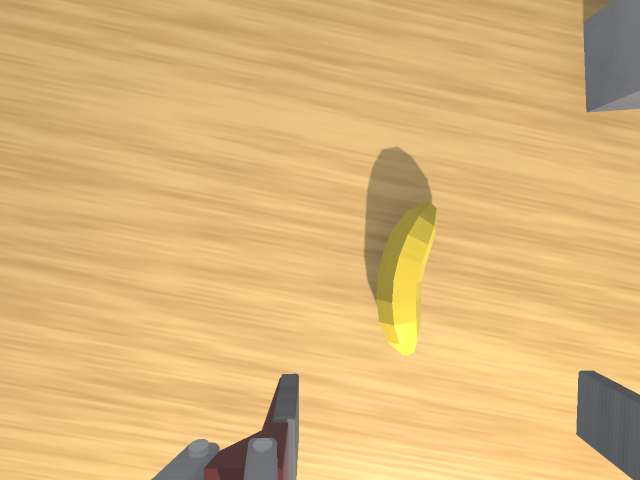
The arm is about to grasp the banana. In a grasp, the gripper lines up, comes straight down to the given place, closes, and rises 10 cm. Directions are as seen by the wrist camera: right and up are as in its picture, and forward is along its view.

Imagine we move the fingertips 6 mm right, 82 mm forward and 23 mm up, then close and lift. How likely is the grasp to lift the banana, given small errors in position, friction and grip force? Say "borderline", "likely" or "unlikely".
borderline

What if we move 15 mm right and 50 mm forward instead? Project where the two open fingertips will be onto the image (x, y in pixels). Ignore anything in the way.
[335, 357] and [531, 355]

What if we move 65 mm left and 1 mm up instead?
[121, 403] and [401, 400]

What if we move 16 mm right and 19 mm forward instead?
[338, 383] and [578, 381]

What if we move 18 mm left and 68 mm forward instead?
[275, 346] and [454, 344]

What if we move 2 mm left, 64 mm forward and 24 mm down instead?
[302, 391] and [484, 389]

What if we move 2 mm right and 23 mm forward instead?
[308, 380] and [542, 377]
